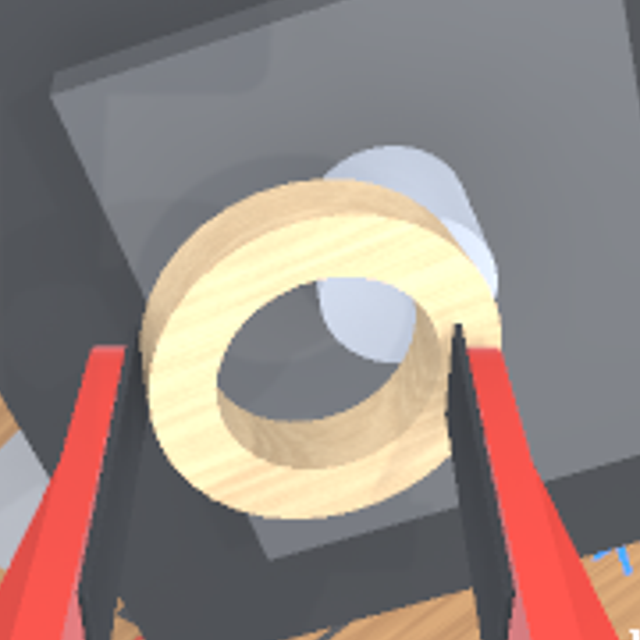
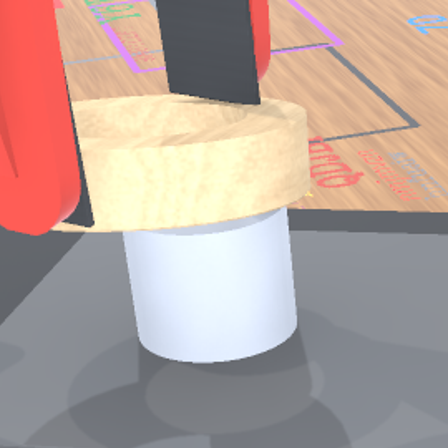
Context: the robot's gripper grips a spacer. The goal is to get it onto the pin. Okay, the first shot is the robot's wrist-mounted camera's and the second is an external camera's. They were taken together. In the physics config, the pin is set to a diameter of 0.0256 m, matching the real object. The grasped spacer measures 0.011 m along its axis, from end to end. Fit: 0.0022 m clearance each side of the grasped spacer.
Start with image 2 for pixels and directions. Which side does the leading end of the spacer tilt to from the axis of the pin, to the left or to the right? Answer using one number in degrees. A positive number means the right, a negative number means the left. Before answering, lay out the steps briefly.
Leading end at x=149, y=195
10 mm back along its center line: x=142, y=124
If it were straight, that would be at x=139, y=126
The difference has a component of 2.6 px to the right
At about 7.12 px/mm, that's 2.6 / 7.12 = 0.4 mm
Its rear end leans asin(0.4 / 10) = 2° that way, so its leading end points to the left
So: -2
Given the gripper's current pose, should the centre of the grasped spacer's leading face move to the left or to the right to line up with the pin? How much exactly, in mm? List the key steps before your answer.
Leading end at x=149, y=195, pin at x=203, y=203
Gap along the axis ≈ 6.6 mm
Pushed straight on, it lands at x=155, y=238
Its miss has a component of 51.6 px to the left
Scale that way ≈ 6.67 px/mm
Offset = 51.6 / 6.67 = 7.7 mm
So: right, 7.7 mm
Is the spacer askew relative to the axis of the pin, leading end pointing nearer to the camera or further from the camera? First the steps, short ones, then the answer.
If it were straight, the spacer would be seen about 70° from end-on
It's seen about 79° from end-on
Its rear end leans 79 - 70 = 9° further from the camera, so its leading end points nearer to the camera
So: nearer
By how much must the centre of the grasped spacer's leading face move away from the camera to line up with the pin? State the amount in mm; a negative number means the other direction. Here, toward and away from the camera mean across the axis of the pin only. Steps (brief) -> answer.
Image 2: leading end at x=149, y=195, pin at x=203, y=203
Image 1: leading end at x=311, y=333, pin at x=409, y=292
Let g be the gap along the axis, d the offset away from image 2's camera, and s the offset to the right in image 2
s ≈ -7.7 mm
In image 2 it looks 1.9 mm out along the axis: 0.94 g + 0.34 d + 0.01 s = 1.9
In image 1 it looks -14.4 mm across the axis (right is positive): 0.94 d + 0.35 s = -14.4
Solving: g = 6.6 mm, d = -12.5 mm
So: 12.5
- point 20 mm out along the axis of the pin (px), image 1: x=435, y=380
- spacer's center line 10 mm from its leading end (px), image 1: x=329, y=374
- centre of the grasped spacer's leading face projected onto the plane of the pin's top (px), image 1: x=306, y=305
